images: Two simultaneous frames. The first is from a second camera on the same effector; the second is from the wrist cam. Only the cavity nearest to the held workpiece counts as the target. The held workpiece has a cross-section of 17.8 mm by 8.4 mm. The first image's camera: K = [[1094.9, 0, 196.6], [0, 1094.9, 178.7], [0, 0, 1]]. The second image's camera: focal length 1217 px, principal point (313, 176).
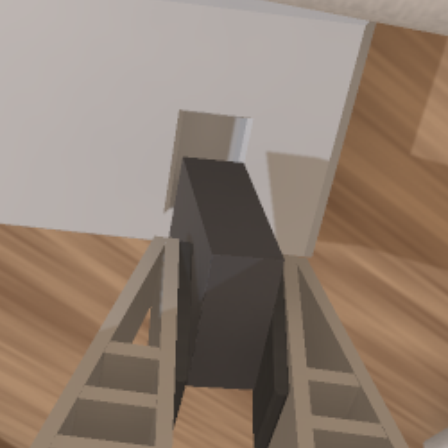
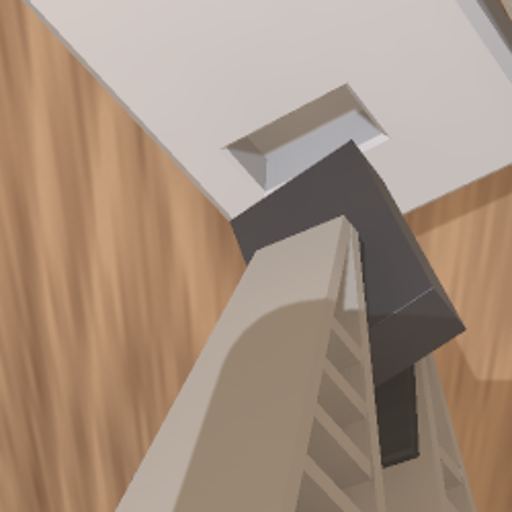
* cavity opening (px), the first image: (206, 168)
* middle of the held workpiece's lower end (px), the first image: (202, 218)
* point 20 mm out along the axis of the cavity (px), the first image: (205, 263)
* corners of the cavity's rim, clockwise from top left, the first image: (183, 114), (247, 121), (228, 218), (168, 211)
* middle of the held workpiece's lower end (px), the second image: (307, 200)
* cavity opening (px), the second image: (303, 144)
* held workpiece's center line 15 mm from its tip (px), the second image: (344, 280)
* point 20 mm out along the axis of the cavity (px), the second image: (302, 250)
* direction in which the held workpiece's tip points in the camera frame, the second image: [-0.28, -0.58, 0.76]
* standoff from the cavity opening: 12.3 mm
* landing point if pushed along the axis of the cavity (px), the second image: (307, 137)
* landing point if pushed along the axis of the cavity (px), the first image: (203, 162)

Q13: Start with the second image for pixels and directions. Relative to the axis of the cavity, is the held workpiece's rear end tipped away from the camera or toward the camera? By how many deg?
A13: 3 degrees toward

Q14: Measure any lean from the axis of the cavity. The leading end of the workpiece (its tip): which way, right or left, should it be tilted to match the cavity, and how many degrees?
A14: Right, 17°

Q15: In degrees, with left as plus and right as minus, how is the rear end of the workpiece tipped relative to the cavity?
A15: -17°

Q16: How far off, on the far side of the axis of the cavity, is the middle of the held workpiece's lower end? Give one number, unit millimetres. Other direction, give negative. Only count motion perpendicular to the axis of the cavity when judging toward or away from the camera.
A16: -1.1

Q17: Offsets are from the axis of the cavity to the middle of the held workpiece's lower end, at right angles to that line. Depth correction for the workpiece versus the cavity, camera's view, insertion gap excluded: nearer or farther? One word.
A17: farther

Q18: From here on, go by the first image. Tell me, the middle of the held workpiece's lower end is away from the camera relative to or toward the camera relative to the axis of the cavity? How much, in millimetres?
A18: 1.1 mm toward
